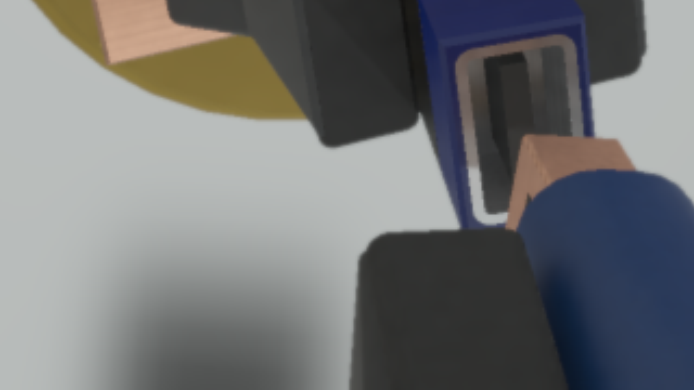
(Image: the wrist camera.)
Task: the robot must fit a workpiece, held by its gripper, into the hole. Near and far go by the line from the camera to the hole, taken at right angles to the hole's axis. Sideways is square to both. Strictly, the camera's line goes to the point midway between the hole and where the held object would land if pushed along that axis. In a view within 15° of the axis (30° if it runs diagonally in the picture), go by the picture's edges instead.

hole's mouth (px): (523, 131)
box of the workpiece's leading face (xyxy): [491, 132, 619, 297]
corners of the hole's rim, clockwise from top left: (465, 60), (563, 43), (578, 199), (485, 215)
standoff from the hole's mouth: 0.0069 m
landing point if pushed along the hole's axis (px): (526, 157)
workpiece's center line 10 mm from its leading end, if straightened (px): (602, 321)
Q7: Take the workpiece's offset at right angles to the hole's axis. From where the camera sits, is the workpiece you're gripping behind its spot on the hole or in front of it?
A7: Behind
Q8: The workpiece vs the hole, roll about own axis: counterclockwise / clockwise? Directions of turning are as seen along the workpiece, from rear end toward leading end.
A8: clockwise
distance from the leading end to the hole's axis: 0.0021 m
